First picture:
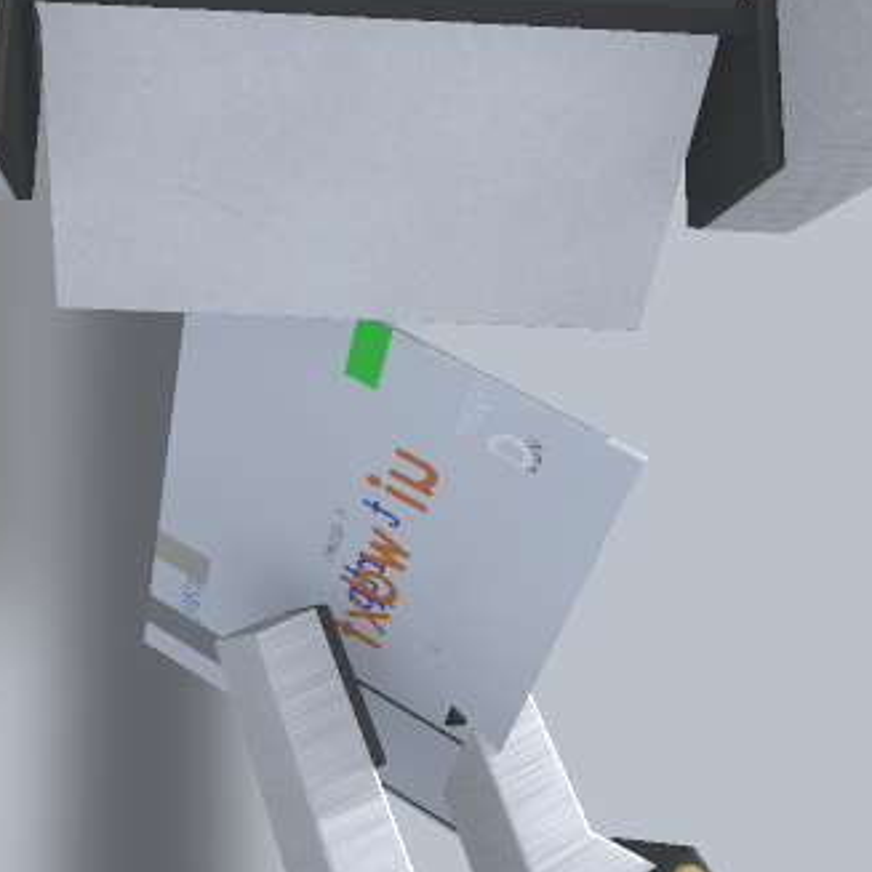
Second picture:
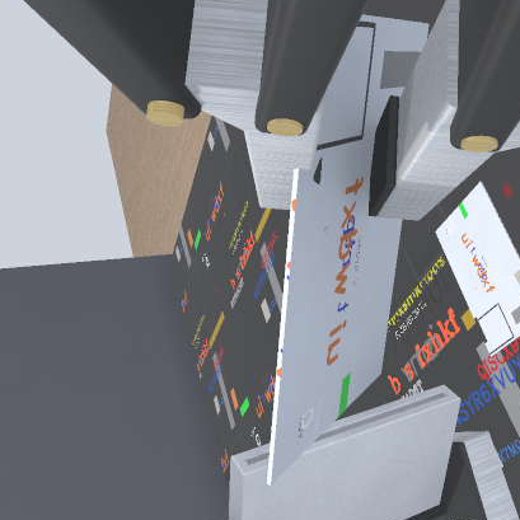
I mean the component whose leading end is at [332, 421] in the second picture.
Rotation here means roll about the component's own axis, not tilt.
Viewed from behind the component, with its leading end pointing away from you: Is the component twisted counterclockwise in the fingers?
no

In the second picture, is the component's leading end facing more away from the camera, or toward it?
away

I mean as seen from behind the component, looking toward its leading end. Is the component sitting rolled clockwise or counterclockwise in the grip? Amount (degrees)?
clockwise, 30°
